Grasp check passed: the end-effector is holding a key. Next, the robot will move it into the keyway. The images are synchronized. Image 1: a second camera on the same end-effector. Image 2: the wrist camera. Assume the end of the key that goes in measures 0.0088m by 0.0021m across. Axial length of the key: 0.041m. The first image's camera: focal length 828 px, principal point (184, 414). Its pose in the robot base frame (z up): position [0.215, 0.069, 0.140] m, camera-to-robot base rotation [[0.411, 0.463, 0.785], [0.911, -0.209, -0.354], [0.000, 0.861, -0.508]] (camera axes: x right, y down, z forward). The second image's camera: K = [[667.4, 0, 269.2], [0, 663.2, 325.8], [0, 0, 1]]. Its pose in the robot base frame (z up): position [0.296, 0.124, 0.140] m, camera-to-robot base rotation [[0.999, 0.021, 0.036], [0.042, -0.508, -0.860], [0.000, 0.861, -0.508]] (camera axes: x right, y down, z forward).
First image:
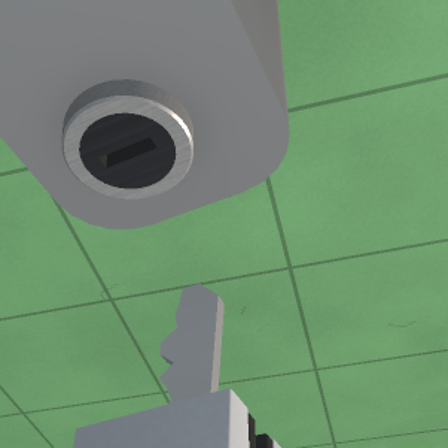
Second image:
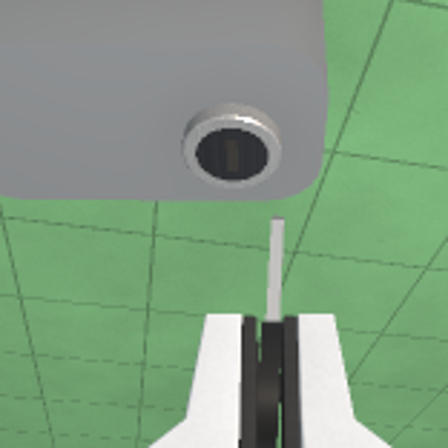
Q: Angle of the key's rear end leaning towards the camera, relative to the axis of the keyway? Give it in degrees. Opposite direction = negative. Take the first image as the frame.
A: 0

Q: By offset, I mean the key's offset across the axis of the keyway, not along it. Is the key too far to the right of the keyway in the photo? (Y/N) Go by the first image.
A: Y

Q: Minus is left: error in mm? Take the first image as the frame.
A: 10.4 mm

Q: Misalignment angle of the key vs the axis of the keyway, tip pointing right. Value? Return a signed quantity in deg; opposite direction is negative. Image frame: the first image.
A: 5

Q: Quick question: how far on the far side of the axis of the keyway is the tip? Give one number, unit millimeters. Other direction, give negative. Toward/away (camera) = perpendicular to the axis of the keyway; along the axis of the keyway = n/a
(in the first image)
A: 4.7
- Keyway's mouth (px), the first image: (127, 152)
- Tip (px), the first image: (194, 290)
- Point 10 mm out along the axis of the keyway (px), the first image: (125, 200)
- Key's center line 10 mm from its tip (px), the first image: (189, 346)
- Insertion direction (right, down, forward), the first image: [0.00, -0.86, 0.51]
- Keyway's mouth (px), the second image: (232, 155)
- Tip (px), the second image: (278, 220)
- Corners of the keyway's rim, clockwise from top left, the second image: (225, 139), (237, 139), (238, 171), (227, 171)
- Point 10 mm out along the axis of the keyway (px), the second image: (230, 192)
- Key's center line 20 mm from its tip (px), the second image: (273, 320)
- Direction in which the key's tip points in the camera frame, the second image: [0.05, -0.89, 0.45]
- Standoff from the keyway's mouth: 22.6 mm
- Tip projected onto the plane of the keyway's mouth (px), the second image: (277, 130)
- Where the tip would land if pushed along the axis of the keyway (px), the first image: (193, 177)
